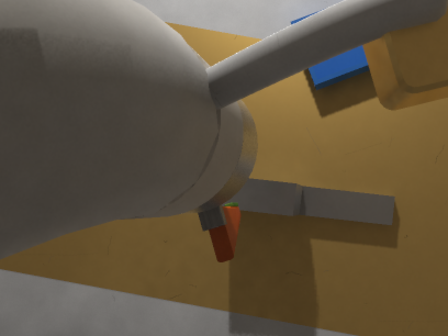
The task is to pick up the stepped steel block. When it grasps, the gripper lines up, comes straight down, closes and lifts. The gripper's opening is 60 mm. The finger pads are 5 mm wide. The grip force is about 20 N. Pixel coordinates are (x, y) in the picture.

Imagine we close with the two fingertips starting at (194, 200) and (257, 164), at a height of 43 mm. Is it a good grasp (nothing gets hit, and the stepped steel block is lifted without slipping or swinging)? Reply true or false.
false
